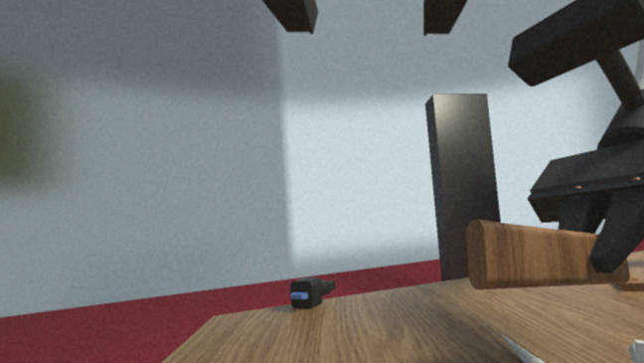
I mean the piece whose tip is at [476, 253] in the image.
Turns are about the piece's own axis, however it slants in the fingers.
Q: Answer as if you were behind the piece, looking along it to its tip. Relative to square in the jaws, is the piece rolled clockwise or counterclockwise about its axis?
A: Clockwise

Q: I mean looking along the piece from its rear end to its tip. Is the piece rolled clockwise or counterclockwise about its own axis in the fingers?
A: Clockwise

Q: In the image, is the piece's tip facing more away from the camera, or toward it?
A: Toward

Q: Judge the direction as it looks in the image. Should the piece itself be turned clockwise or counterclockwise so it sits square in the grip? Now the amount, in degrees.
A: Clockwise, 4 degrees
